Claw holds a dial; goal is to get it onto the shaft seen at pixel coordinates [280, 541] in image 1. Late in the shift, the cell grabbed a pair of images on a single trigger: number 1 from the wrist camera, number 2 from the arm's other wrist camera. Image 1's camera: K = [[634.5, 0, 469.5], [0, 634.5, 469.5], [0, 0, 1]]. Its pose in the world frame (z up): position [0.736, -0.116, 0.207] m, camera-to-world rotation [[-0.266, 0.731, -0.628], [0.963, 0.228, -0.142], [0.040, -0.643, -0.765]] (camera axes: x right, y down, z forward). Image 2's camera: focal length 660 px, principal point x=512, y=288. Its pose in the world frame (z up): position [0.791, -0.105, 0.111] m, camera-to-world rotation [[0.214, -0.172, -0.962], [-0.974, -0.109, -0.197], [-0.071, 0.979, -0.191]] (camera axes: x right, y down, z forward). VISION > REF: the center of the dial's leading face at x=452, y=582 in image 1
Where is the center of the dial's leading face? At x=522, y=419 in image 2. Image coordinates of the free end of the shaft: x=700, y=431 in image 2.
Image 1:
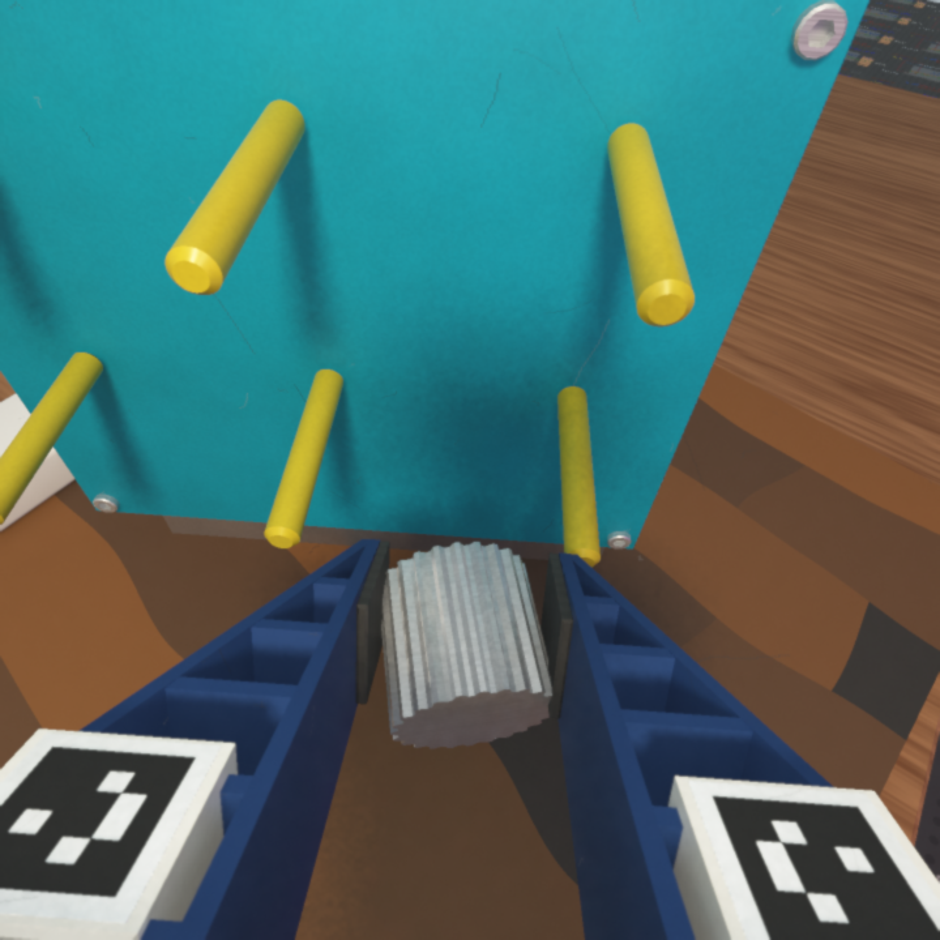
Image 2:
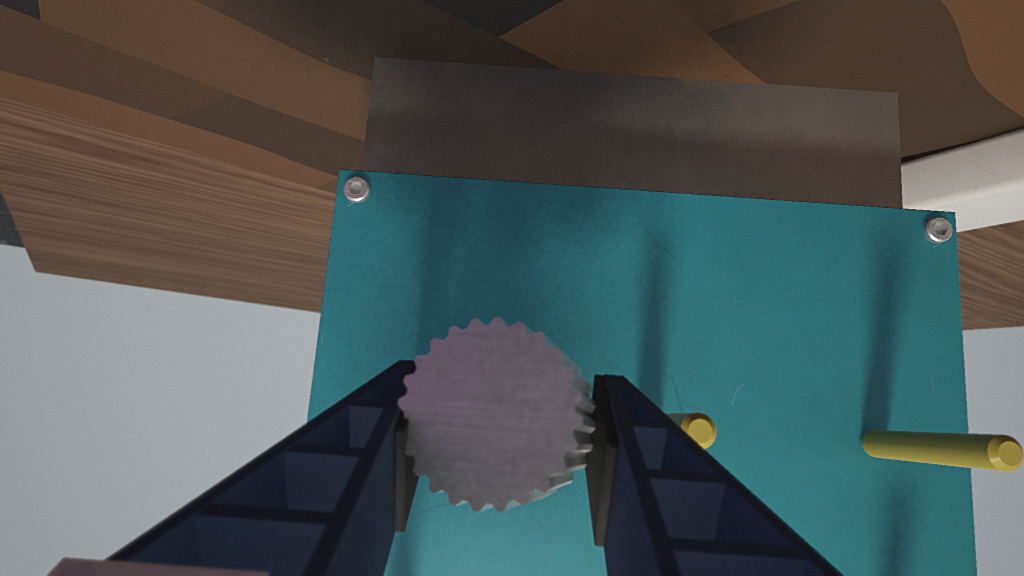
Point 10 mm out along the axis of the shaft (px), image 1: x=265, y=591
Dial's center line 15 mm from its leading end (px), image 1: x=466, y=666
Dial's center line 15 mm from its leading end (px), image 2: x=501, y=414
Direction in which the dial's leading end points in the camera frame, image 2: [0.22, 0.23, 0.95]
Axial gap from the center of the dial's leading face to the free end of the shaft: 5.7 mm
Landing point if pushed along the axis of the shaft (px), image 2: x=522, y=418
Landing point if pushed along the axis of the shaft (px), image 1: x=454, y=554
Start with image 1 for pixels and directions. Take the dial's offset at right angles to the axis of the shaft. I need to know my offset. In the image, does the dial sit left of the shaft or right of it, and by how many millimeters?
Right of it, 30.4 mm
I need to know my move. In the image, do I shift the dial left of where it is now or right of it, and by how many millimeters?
Left of it, 30.4 mm
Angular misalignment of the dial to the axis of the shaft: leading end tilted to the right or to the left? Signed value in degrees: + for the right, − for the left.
-13
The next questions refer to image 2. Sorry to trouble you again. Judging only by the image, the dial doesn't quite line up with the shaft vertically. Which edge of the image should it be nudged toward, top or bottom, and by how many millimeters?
Bottom, 2.1 mm
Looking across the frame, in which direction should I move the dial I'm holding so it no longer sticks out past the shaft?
To the right.
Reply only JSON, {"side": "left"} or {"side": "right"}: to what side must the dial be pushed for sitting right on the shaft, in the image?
{"side": "right"}
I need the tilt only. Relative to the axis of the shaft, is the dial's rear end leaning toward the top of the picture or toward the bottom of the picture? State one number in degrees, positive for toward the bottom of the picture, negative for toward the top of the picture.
-3
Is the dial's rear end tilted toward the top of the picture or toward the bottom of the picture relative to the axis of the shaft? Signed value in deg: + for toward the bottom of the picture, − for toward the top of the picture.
-3
